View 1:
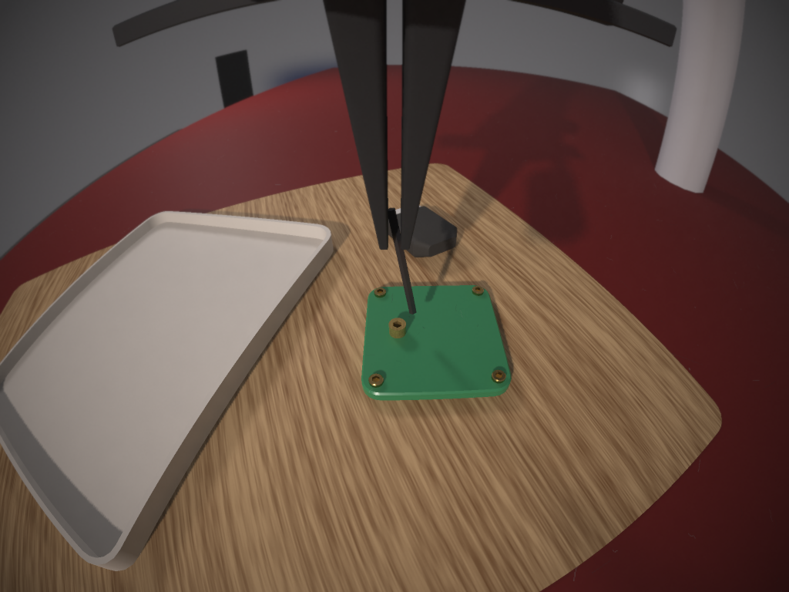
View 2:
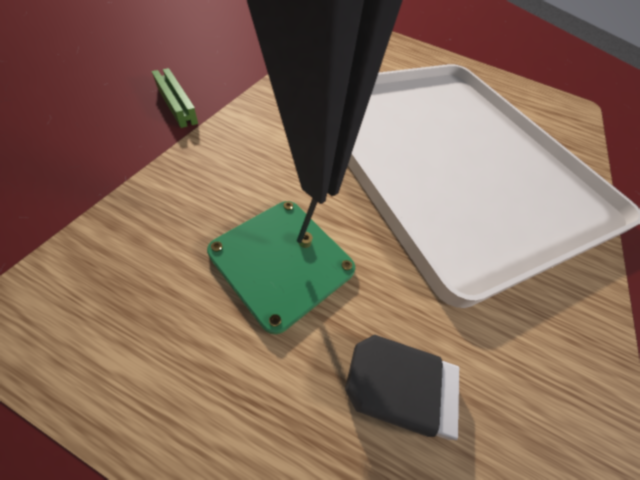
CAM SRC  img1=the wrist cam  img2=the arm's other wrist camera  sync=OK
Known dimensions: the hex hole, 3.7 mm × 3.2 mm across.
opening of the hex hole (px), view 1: (397, 324)
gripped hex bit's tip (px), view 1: (412, 312)
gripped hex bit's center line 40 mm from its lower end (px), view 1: (393, 219)
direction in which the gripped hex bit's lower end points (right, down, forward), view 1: [0.19, 0.77, 0.61]
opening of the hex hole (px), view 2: (305, 237)
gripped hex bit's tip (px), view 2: (299, 241)
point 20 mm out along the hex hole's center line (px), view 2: (309, 212)
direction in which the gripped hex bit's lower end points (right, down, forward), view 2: [-0.28, 0.59, 0.76]
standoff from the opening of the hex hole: 4.5 mm
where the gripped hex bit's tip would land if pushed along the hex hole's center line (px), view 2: (298, 246)
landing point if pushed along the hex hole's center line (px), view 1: (412, 320)
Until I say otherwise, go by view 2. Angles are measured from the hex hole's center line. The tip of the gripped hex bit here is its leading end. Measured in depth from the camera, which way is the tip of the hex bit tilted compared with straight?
Toward the camera
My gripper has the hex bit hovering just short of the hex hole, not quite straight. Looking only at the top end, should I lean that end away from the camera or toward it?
Toward the camera.
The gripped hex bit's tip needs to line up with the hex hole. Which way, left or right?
right
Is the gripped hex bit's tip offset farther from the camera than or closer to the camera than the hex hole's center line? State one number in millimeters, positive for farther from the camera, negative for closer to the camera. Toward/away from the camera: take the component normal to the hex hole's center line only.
-5.7
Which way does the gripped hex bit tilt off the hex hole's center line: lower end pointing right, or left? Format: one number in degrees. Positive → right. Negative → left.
-9
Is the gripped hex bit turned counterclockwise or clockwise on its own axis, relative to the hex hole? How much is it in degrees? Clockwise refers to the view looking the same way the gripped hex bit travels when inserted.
Unclear from this view: somewhere between 13° clockwise and 22° counterclockwise. I'd look again from closer, or from another side.
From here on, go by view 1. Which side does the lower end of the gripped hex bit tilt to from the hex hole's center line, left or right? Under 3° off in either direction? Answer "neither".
right
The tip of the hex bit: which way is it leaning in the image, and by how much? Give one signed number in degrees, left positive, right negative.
-9°
